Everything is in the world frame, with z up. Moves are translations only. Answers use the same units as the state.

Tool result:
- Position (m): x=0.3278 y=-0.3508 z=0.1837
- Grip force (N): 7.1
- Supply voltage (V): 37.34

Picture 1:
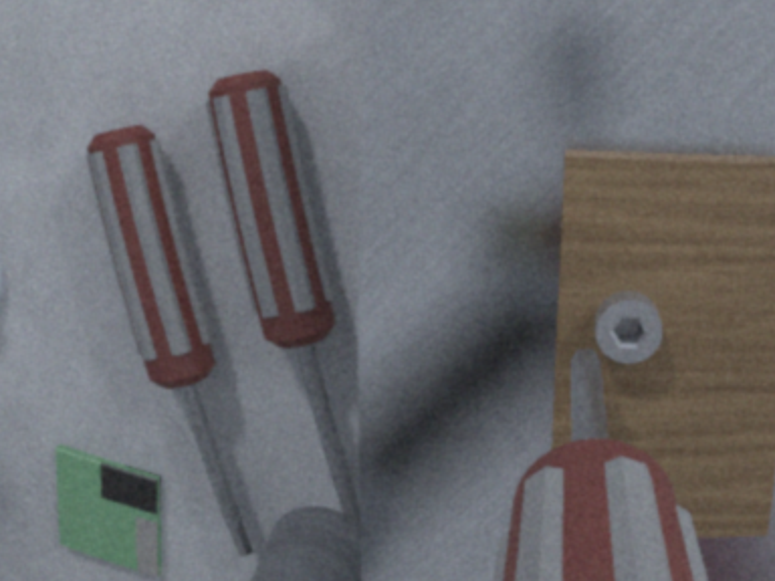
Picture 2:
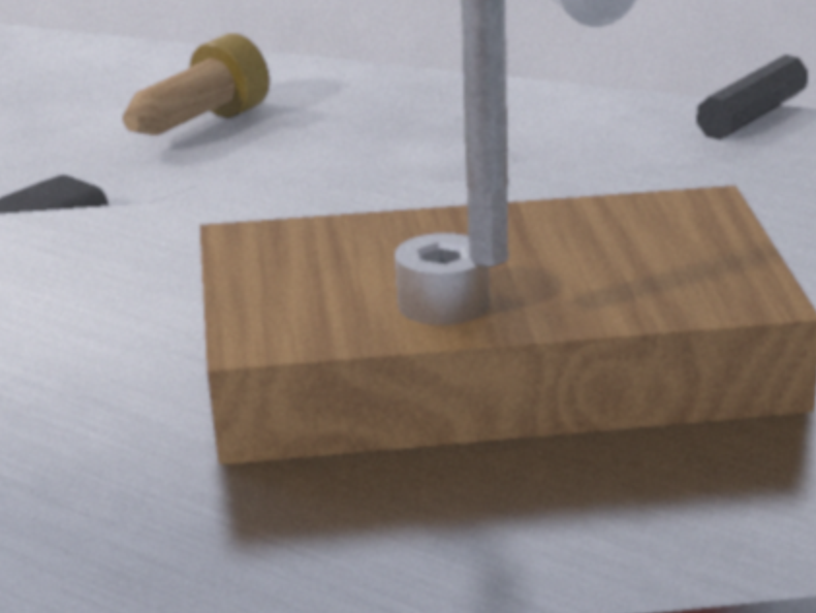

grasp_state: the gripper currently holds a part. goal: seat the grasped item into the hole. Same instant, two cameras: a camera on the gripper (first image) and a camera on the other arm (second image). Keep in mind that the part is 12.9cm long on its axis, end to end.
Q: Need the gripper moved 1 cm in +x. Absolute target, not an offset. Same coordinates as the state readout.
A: x=0.3378 y=-0.3508 z=0.1837
